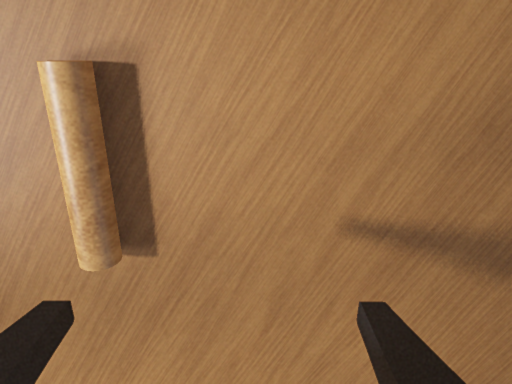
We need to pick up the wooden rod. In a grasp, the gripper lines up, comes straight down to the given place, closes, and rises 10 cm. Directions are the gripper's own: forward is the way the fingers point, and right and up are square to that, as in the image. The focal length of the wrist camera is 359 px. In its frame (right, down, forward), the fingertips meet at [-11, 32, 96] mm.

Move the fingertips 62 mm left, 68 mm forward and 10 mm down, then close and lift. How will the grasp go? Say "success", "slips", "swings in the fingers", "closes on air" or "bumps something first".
success

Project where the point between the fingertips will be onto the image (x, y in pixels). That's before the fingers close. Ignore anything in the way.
[94, 226]
